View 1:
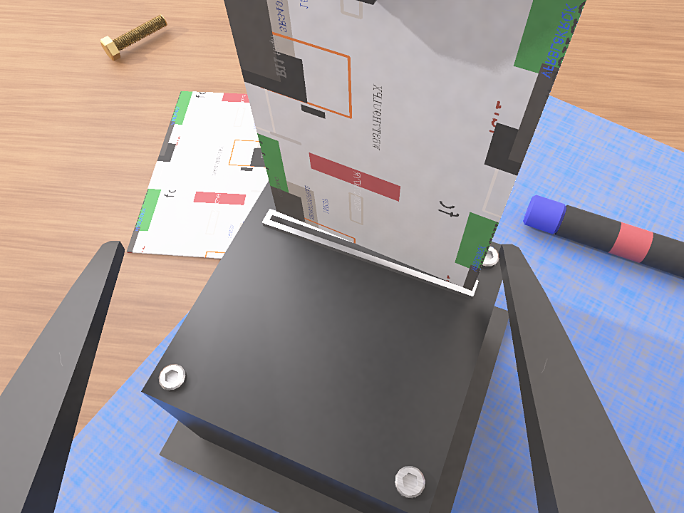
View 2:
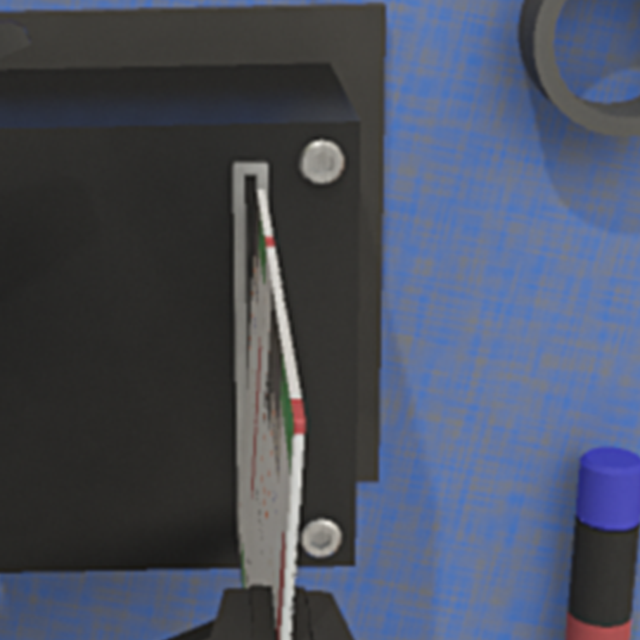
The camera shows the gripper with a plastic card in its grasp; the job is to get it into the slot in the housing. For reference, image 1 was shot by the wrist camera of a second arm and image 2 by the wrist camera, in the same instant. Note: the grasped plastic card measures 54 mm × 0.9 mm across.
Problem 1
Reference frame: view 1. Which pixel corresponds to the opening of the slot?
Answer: (366, 250)
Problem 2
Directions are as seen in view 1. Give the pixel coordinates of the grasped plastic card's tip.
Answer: (370, 248)
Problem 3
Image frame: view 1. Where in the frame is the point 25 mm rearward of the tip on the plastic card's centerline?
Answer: (371, 188)
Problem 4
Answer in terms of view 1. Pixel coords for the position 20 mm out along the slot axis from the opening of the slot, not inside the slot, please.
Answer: (366, 205)
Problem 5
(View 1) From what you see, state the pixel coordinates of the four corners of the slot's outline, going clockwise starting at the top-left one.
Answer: (274, 215), (468, 282), (466, 288), (271, 220)
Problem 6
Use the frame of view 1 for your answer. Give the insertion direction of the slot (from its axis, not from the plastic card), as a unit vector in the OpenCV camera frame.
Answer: [0.04, 0.49, 0.87]
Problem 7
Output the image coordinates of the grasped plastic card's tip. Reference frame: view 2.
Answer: (251, 372)
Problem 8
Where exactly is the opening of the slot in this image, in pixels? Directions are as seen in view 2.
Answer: (252, 359)
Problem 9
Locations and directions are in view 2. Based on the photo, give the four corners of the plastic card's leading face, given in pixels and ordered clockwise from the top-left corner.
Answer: (257, 199), (263, 199), (245, 535), (239, 534)
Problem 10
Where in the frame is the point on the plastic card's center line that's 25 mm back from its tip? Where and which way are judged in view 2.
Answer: (257, 439)
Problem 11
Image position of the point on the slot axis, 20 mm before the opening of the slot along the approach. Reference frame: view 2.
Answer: (257, 409)
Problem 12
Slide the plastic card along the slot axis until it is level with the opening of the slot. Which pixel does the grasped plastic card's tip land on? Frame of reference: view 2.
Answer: (250, 367)
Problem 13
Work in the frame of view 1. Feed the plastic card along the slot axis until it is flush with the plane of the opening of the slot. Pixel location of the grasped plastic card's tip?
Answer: (370, 252)
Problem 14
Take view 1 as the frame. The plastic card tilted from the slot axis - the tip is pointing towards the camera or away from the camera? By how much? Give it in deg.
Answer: 0.0°
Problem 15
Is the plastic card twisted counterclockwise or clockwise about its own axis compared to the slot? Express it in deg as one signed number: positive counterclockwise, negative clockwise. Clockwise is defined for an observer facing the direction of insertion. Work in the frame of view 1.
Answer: -3.5
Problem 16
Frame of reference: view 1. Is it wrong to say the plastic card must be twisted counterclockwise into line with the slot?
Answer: No
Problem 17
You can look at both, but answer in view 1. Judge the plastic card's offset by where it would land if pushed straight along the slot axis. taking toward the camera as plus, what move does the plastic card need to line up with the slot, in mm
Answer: -0.7 mm
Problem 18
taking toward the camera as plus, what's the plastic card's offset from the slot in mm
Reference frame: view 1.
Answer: +0.7 mm
